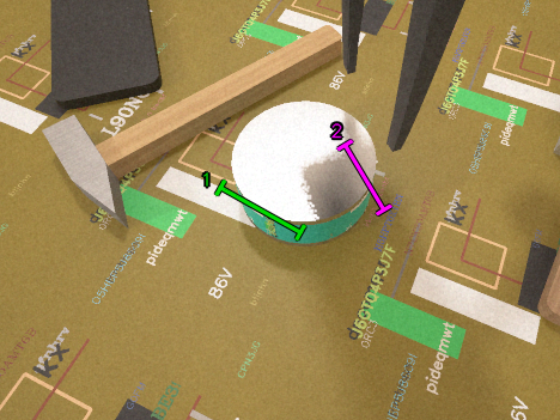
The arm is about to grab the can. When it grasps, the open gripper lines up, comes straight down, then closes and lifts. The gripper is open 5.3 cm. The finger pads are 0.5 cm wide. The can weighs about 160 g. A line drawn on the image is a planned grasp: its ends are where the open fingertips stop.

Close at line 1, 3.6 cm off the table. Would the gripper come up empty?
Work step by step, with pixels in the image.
Open fingertips: (220, 187) and (300, 232)
Way in: clear.
Between the pads: nothing. They close 0.1 cm short of it.
Answer: Yes.
